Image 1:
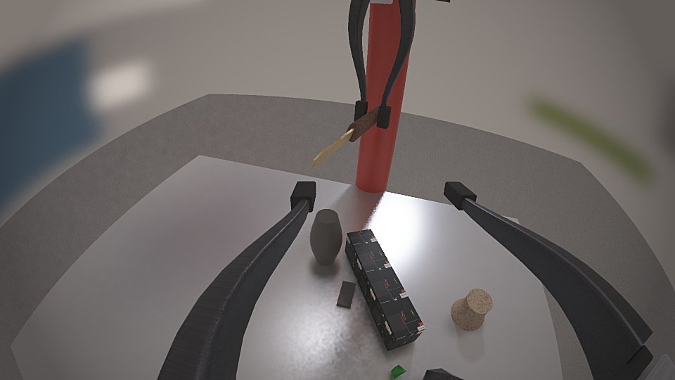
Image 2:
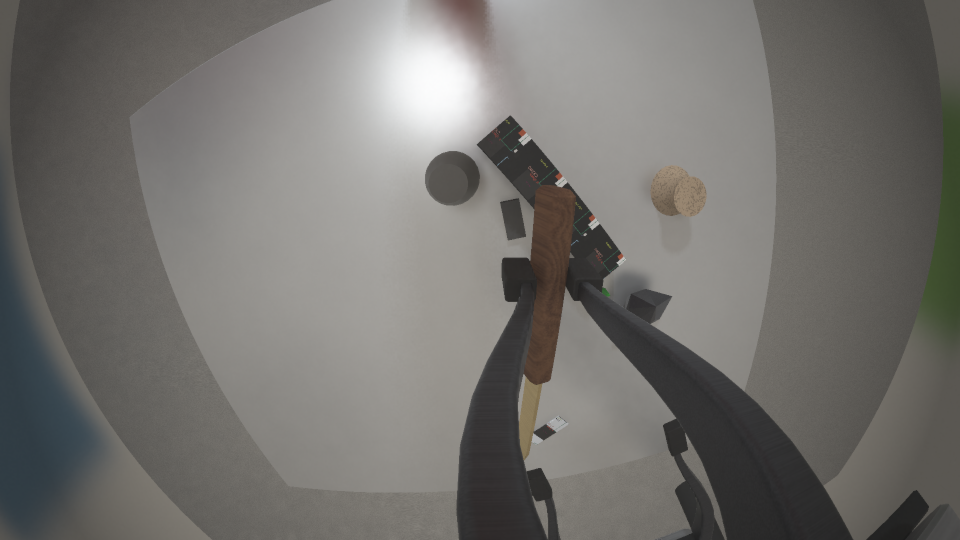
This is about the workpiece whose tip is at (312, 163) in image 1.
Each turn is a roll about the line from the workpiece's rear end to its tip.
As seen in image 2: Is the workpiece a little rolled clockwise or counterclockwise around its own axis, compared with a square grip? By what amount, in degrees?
counterclockwise, 21.2°
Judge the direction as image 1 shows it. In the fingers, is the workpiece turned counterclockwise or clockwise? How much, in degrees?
clockwise, 21.2°
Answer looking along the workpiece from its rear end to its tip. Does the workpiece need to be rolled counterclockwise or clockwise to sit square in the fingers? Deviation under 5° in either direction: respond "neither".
clockwise
